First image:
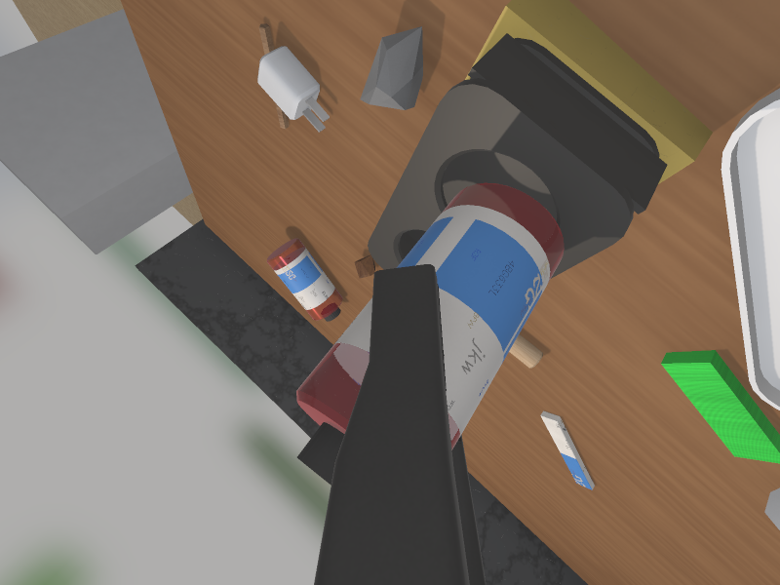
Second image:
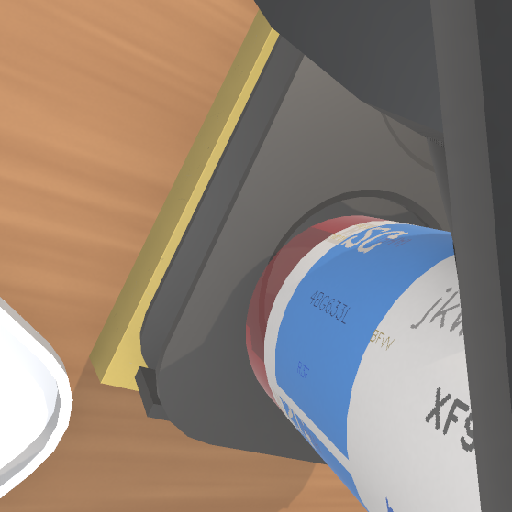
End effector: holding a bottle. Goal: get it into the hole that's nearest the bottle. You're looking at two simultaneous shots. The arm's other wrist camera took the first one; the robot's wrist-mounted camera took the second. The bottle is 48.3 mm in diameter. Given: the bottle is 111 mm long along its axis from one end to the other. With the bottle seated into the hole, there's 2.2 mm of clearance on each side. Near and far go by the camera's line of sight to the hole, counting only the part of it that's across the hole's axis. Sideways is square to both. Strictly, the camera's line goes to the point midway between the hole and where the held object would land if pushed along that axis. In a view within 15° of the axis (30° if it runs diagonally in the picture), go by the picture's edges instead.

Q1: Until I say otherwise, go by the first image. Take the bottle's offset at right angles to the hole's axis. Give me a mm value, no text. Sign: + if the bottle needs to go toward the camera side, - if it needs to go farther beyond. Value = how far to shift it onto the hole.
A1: -4.2
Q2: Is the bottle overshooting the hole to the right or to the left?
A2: right
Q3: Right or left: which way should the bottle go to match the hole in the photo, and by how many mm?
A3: Left, 9.3 mm
